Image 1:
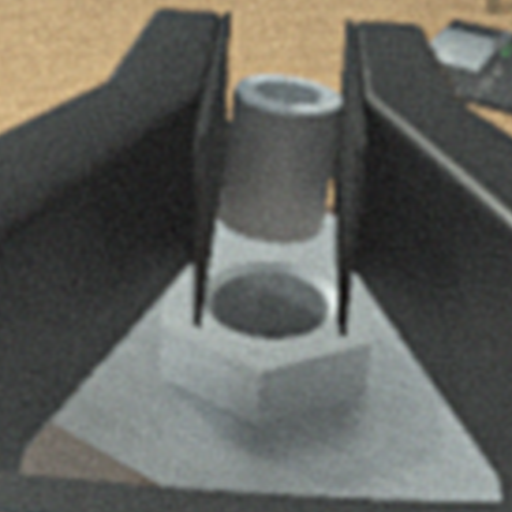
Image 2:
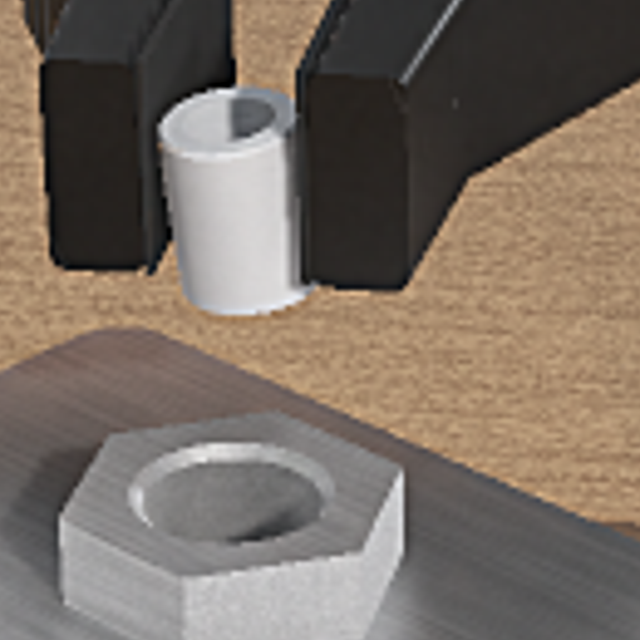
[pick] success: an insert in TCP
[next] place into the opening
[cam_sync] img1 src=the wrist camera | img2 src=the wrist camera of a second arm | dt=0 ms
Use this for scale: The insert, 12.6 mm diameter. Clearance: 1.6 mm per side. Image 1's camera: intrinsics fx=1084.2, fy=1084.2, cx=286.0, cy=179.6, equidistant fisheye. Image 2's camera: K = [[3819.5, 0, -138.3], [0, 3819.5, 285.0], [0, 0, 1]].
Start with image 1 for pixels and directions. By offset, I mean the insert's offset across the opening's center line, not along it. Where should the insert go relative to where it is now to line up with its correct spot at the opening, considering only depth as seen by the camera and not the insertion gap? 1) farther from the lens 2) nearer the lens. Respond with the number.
1

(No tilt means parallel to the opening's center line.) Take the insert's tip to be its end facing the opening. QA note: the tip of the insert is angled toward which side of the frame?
Left

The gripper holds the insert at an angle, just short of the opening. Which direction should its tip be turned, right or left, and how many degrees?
Right, 5 degrees

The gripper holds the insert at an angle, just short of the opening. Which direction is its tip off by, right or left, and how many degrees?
Left, 5 degrees

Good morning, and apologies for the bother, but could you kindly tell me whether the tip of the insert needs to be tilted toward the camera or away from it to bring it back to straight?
Away

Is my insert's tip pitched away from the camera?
No.

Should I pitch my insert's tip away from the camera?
Yes.
